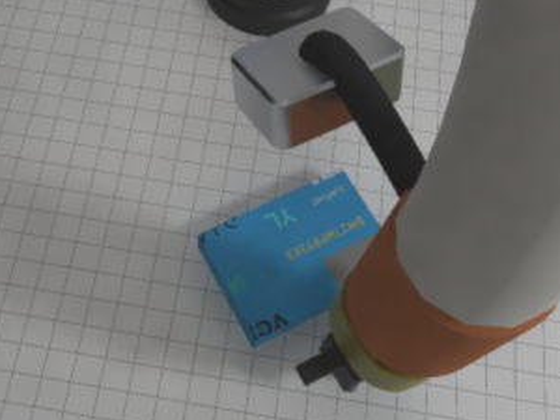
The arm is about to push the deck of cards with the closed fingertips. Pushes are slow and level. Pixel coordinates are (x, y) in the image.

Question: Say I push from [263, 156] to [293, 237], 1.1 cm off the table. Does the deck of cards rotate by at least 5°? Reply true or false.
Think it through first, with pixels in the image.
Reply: In the image, it goes mostly down.
The center of mass is at [298, 255].
The push's line passes through the center of mass.
Pushing down, through the center of mass, slides it with almost no turn.
Answer: false
